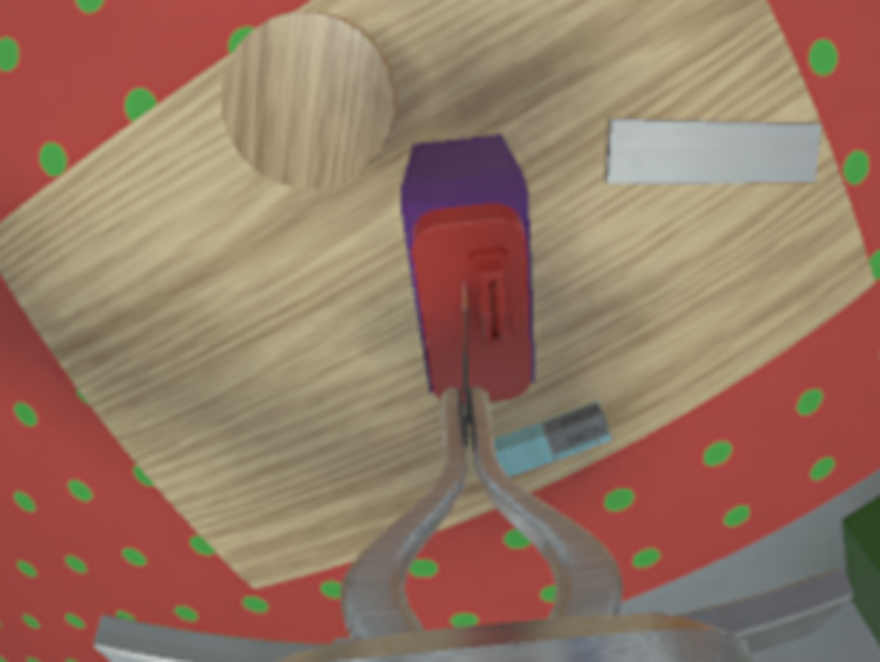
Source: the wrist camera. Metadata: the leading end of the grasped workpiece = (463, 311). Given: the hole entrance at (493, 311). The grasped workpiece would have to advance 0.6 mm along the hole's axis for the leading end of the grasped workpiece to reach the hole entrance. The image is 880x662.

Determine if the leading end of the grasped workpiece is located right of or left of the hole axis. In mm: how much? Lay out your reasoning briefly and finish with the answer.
Leading end at (463, 311), hole at (493, 311)
Gap along the axis ≈ 0.6 mm
Pushed straight in, it lands at (463, 310)
Its miss has a component of 29.8 px left
Scale that way ≈ 4.26 px/mm
Offset = 29.8 / 4.26 = 7.0 mm
Final answer: Left, 7.0 mm
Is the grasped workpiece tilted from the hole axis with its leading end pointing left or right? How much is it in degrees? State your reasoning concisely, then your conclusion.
Leading end at (463, 311)
30 mm back along its center line: (465, 399)
If it were straight, that would be at (470, 404)
The difference has a component of 4.1 px left
At about 5.12 px/mm, that's 4.1 / 5.12 = 0.8 mm
Its tail end leans asin(0.8 / 30) = 2° that way, so its leading end points right
Final answer: Right, 2°
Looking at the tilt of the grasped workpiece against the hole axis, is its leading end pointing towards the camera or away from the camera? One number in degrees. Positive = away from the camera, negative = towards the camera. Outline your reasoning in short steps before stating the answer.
If it were straight, the grasped workpiece would be seen about 39° from end-on
It's seen about 36° from end-on
Its tail end leans 39 - 36 = 3° towards the camera, so its leading end points away from the camera
Final answer: 3
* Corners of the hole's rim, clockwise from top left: (488, 281), (495, 280), (499, 339), (492, 340)
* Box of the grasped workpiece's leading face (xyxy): [462, 282, 465, 339]
